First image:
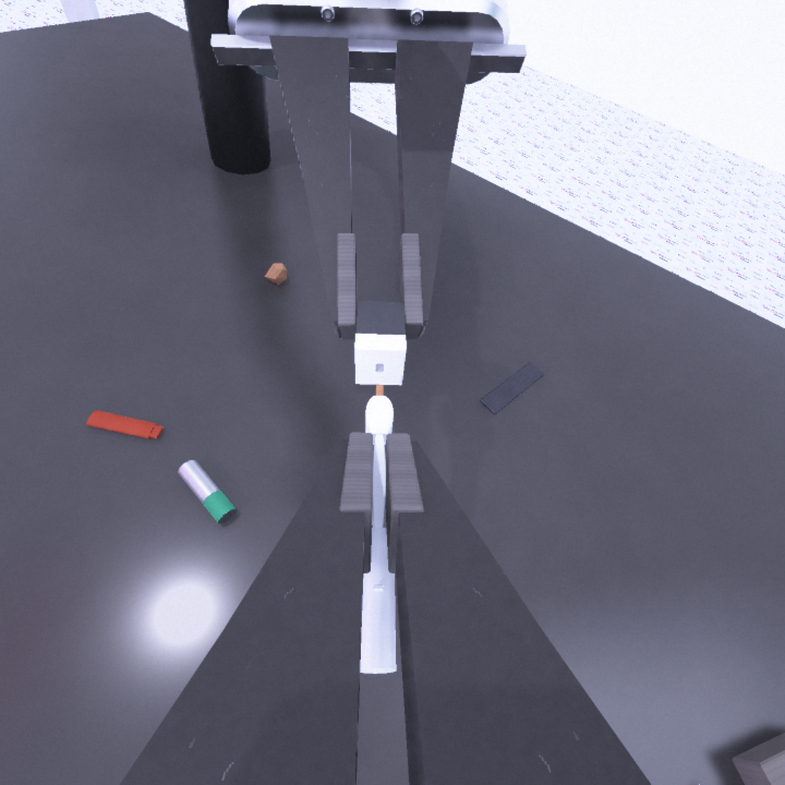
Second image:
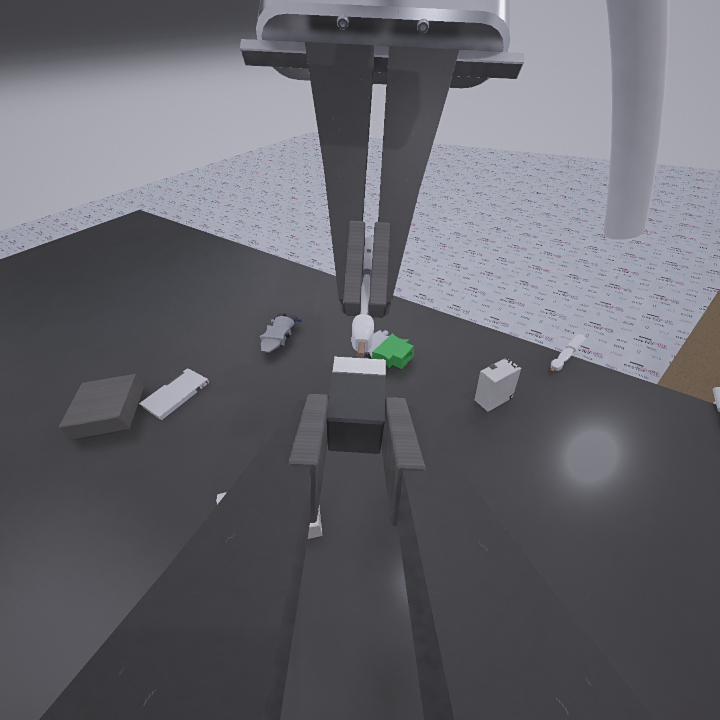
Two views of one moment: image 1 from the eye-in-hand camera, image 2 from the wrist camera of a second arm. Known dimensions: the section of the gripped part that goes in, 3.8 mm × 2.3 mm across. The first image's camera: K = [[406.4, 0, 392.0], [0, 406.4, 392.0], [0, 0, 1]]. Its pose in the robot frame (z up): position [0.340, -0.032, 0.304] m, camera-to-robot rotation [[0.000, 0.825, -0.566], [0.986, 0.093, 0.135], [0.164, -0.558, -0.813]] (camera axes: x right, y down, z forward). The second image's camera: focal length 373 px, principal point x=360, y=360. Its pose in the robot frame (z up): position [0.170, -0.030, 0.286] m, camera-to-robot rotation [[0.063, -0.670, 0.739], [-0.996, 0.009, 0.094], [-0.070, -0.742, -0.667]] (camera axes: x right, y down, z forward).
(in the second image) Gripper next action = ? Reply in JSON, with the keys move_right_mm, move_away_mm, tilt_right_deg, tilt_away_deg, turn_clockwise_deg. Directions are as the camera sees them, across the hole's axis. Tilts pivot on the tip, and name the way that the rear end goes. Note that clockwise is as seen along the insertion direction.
{"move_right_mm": 0.0, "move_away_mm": 0.0, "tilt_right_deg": 0, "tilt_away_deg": 0, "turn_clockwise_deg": 0}
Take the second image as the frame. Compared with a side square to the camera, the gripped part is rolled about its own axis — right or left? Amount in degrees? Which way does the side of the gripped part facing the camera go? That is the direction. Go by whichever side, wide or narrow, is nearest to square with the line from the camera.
Unclear from this view: probably between 19.0° left and 12.0° right. I'd look again from closer, or from another side.
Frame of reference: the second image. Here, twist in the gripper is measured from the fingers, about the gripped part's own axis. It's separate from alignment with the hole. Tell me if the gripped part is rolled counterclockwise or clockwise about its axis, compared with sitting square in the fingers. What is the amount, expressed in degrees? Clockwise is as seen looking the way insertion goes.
Hard to tell from this view: probably between 19.0° clockwise and 13.0° counterclockwise. A closer look or another angle would help.
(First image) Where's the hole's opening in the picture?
x=379, y=368
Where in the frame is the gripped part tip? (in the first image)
x=379, y=388
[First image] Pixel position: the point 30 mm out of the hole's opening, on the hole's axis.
x=379, y=446
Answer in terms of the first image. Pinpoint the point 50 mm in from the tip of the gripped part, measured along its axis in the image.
x=378, y=550
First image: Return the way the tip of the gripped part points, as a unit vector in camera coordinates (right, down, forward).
[-0.01, -0.78, 0.63]
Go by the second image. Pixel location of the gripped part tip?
x=360, y=356
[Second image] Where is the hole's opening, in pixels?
x=359, y=375
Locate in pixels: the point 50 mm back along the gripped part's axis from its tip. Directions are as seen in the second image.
x=367, y=274
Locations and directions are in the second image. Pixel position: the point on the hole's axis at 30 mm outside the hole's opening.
x=363, y=316
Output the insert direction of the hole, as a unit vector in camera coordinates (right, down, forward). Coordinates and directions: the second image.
[-0.06, 0.73, -0.68]
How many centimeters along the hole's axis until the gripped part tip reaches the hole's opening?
0.87 cm
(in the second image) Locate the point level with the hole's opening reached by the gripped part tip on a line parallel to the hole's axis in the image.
x=359, y=375
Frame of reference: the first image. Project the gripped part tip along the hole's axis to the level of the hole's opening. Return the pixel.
x=379, y=368
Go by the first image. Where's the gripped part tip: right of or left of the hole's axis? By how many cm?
0.00 cm
